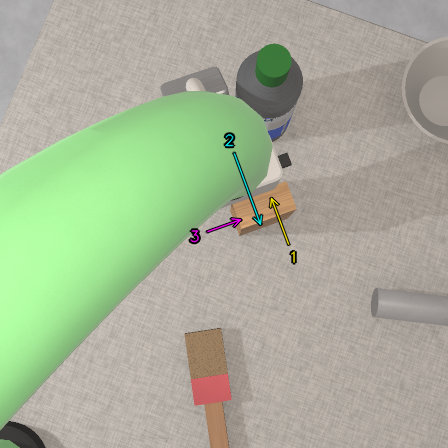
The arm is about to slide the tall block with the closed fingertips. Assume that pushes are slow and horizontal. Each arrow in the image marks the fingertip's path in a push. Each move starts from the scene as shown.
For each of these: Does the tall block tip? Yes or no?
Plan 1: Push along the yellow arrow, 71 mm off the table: Yes
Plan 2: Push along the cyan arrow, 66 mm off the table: Yes
